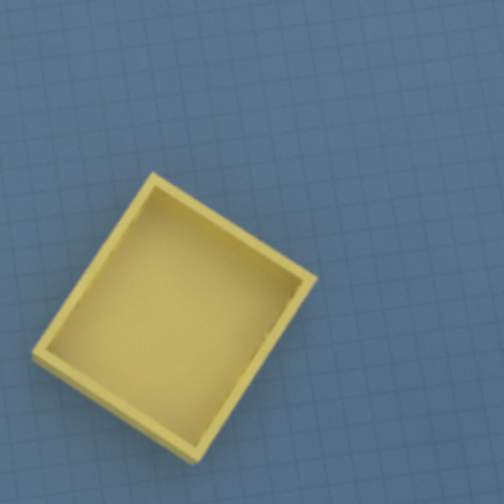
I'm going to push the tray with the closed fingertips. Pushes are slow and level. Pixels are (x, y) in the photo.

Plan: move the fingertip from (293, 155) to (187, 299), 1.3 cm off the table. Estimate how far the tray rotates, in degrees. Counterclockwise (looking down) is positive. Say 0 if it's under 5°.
0

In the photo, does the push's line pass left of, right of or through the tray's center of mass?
Through it

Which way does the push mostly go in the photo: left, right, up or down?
down
